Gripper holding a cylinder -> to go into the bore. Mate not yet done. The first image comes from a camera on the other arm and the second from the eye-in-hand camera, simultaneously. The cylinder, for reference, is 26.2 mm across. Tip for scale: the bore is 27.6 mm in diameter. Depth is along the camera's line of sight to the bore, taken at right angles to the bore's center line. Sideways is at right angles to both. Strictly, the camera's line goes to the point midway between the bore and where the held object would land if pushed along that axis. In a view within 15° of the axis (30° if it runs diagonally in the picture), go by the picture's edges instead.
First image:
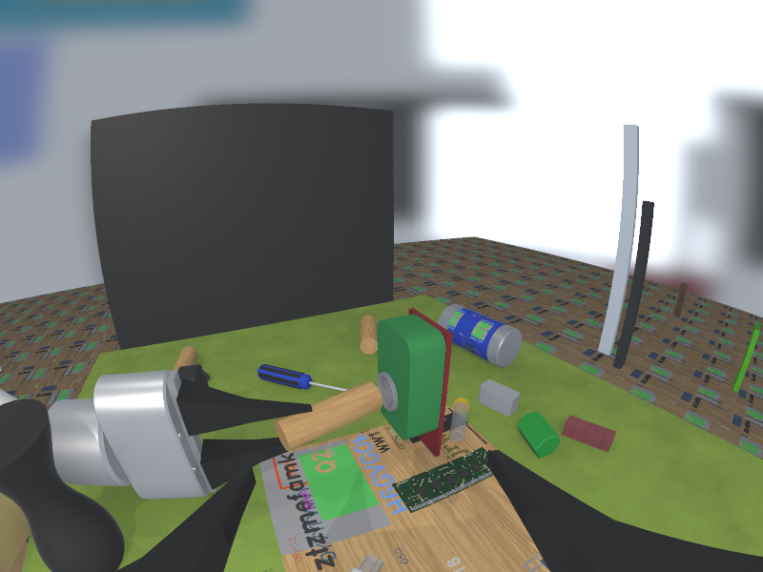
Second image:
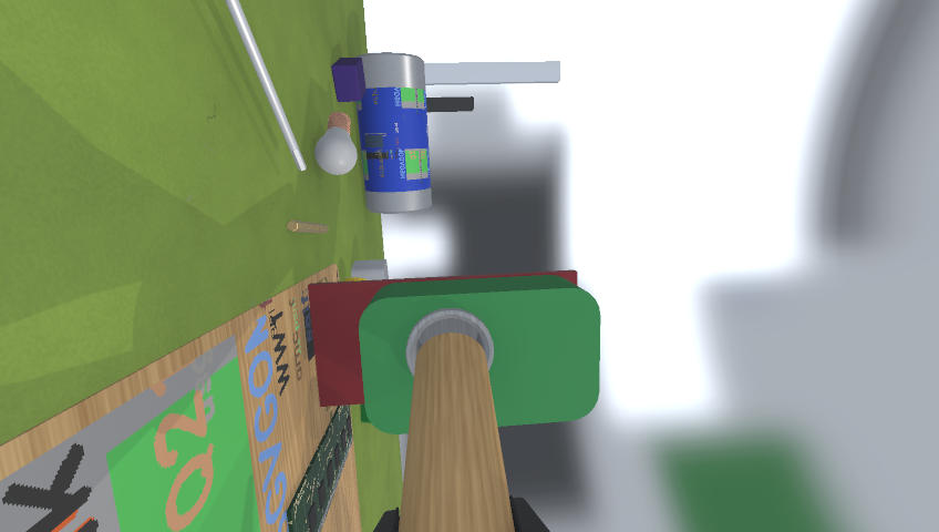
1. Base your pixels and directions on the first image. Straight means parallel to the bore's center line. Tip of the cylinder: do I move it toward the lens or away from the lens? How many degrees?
Toward the lens, 10.5°
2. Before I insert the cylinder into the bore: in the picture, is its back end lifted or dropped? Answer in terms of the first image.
Dropped
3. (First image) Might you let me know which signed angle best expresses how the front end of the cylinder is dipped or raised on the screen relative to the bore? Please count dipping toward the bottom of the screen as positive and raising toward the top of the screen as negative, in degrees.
-9.9°
